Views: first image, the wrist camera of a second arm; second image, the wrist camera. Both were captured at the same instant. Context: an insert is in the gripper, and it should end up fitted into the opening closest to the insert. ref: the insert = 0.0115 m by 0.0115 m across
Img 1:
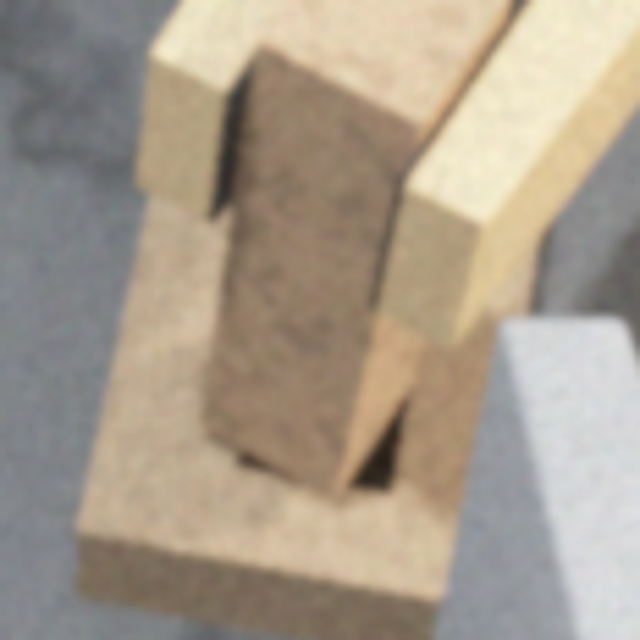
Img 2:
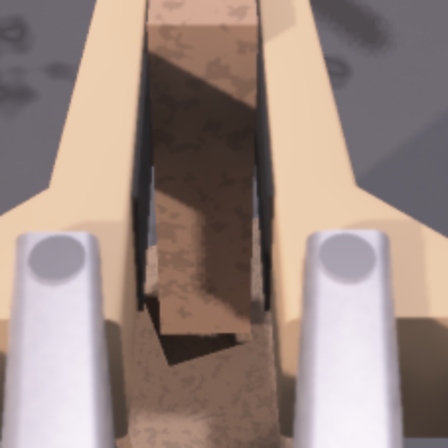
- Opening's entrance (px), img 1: (325, 413)
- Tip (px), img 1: (305, 404)
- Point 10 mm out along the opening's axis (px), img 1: (335, 345)
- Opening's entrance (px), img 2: (196, 317)
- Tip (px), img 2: (205, 296)
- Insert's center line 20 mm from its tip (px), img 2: (204, 187)
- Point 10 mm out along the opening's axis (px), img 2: (198, 264)
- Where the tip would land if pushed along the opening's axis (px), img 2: (205, 308)
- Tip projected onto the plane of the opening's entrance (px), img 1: (303, 420)
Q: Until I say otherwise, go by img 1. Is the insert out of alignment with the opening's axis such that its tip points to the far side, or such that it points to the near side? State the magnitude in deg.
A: 0°
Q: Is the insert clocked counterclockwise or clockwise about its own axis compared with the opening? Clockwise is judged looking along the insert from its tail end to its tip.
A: Clockwise
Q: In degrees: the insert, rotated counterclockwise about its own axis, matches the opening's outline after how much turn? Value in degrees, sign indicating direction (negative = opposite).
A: 20
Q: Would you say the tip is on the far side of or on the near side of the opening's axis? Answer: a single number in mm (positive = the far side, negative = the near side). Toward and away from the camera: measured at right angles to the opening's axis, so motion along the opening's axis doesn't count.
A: -0.9
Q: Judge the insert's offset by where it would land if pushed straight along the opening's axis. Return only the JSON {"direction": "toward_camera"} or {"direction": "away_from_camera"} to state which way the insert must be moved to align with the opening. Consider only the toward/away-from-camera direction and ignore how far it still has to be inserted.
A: {"direction": "away_from_camera"}
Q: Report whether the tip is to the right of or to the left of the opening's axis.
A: Left
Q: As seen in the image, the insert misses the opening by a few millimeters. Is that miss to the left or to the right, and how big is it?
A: To the left, 1.6 mm
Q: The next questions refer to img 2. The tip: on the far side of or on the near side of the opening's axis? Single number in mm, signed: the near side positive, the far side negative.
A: -1.4
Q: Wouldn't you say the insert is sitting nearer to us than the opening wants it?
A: No
